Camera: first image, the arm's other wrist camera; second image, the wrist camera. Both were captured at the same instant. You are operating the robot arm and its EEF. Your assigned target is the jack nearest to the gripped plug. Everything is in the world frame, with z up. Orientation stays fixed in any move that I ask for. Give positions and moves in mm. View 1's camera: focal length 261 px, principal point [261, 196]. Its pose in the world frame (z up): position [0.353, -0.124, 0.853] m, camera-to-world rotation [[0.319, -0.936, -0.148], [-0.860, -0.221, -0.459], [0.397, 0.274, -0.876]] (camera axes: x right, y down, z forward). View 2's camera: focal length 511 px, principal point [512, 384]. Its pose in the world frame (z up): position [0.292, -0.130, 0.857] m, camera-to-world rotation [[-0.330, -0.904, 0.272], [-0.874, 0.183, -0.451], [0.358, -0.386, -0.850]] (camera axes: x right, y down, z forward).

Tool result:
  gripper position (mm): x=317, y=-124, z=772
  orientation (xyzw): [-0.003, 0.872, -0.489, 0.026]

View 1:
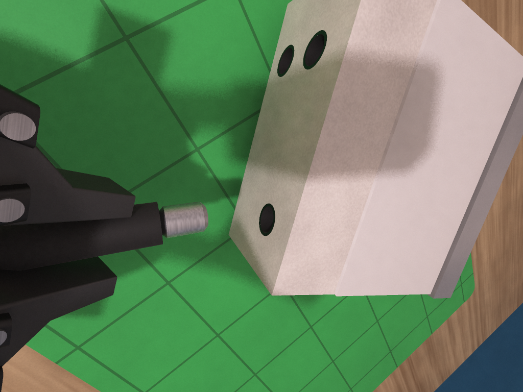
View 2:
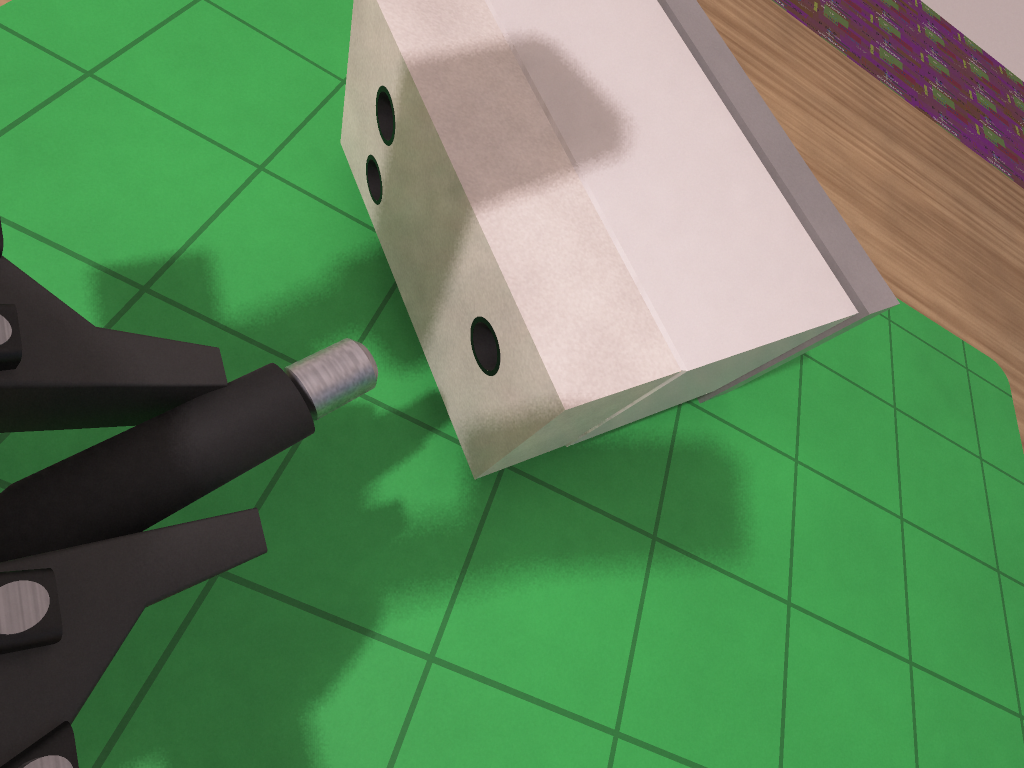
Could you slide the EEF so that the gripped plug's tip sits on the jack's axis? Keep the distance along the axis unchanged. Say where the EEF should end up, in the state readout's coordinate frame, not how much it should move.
x=317, y=-124, z=766
